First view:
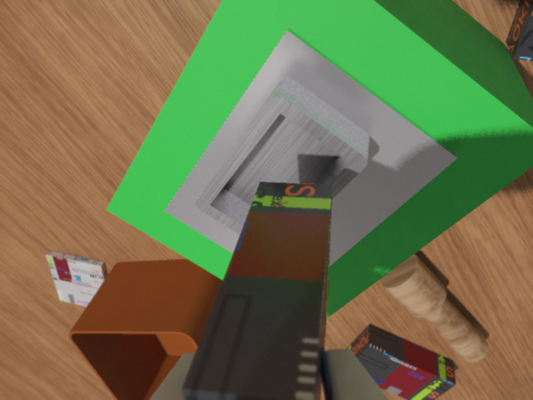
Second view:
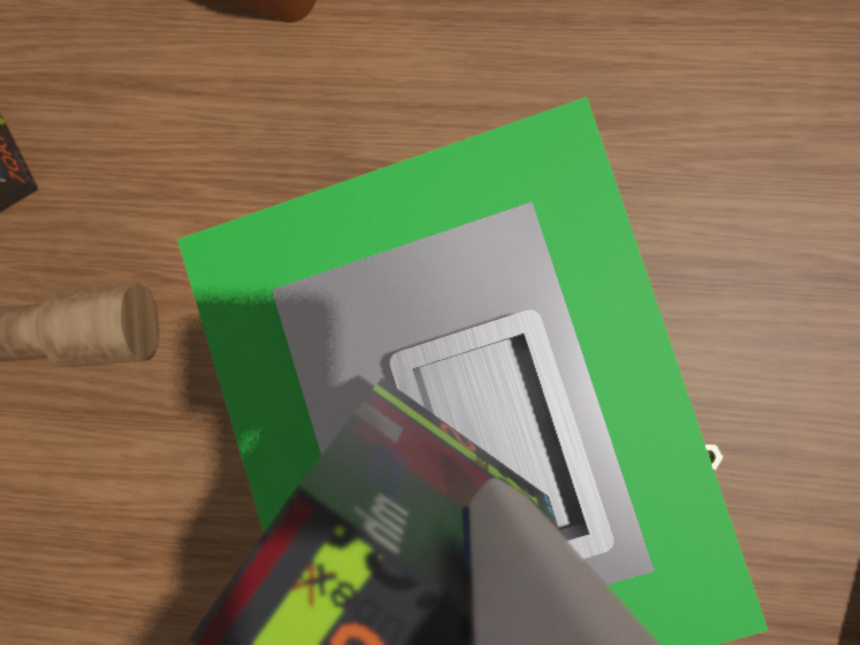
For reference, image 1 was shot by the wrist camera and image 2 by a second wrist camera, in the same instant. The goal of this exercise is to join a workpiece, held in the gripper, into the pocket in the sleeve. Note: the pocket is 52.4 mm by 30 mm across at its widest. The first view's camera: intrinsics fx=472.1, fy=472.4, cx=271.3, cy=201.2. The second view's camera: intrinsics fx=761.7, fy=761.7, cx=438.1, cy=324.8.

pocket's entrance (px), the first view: [274, 185]
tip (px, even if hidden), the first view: [296, 240]
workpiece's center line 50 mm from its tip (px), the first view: [276, 347]
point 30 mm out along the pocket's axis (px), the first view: [256, 237]
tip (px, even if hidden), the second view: [435, 477]
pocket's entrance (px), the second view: [499, 450]
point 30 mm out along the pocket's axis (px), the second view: [494, 467]
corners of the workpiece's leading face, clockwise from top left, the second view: [383, 382], [543, 495], [486, 571], [328, 459]
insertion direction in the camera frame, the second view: [0.11, 0.04, 0.99]
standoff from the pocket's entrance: 19.6 mm
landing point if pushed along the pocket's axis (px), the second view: [444, 465]
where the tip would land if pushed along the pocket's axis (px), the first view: [305, 206]
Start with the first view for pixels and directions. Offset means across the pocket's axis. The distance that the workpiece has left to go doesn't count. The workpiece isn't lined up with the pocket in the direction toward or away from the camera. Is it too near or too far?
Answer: Too far
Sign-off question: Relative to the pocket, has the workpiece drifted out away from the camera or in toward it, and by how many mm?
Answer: Out away from the camera, 5.6 mm
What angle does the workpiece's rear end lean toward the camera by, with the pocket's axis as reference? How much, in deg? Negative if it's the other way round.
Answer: 8
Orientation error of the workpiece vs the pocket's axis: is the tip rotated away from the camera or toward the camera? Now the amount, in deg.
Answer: away, 8°
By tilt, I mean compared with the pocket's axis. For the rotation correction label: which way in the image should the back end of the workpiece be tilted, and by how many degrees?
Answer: Left, 2°
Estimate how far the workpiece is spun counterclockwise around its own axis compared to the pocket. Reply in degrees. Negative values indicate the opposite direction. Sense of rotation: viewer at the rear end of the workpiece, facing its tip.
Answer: 36
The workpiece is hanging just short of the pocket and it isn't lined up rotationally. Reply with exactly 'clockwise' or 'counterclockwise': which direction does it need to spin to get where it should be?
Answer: clockwise
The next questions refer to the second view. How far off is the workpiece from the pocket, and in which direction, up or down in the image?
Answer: 4.0 mm down
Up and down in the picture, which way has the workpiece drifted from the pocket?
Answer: Down
